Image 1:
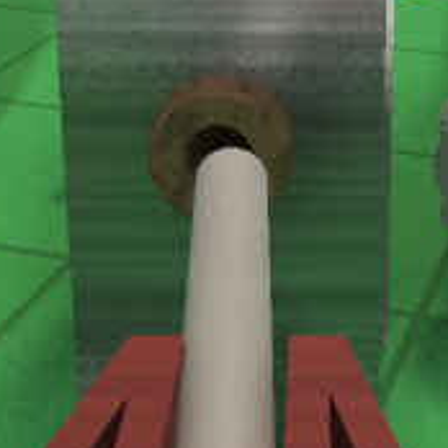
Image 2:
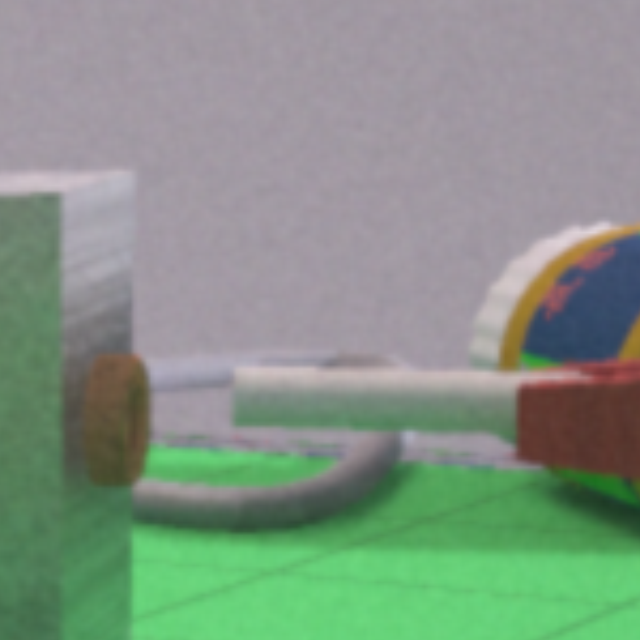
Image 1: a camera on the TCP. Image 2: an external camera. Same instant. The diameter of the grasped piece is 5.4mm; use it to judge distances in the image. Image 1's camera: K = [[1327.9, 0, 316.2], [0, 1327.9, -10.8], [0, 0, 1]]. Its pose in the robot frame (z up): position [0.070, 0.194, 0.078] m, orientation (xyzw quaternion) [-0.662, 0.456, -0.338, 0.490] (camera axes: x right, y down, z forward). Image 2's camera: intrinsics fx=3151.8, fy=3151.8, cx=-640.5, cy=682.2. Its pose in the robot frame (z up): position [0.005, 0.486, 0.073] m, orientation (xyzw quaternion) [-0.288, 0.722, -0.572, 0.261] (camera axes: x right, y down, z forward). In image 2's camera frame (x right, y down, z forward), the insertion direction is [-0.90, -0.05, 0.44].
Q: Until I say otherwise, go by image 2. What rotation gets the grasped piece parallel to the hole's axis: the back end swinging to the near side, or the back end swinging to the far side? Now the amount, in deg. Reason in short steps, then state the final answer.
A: If it were straight, the grasped piece would be seen about 79° from end-on
It's seen about 83° from end-on
Its back end leans 83 - 79 = 4° to the far side, so its tip points to the near side
Answer: Near side, 4°
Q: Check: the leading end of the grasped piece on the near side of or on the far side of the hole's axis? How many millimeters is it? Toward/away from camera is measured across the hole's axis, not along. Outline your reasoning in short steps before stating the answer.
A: Image 2: tip at x=235, y=396, hole at x=138, y=421
Image 1: tip at x=231, y=180, hole at x=218, y=160
Let g be the gap along the axis, d the offset away from image 2's camera, and s the offset downward in image 2
s ≈ -2.4 mm
In image 2 it looks 8.5 mm out along the axis: 0.98 g + 0.21 d = 8.5
In image 1 it looks 1.3 mm across the axis (right is positive): 1.0 d + 0.08 s = 1.3
Solving: g = 8.4 mm, d = 1.5 mm
Answer: Far side, 1.5 mm
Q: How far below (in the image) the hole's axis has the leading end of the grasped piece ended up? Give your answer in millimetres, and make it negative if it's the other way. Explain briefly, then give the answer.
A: Tip at x=235, y=396, hole at x=138, y=421
Gap along the axis ≈ 8.3 mm
Pushed straight in, it lands at x=142, y=395
Its miss has a component of 26.1 px toward the top of the picture
Scale that way ≈ 11.02 px/mm
Offset = 26.1 / 11.02 = 2.4 mm
Answer: -2.4
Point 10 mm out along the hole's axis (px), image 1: x=206, y=215
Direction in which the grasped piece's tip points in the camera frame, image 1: [-0.05, -0.32, 0.95]
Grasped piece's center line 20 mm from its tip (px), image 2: x=470, y=402
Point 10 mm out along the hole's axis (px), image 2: x=250, y=422
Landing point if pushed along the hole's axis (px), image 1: x=239, y=136
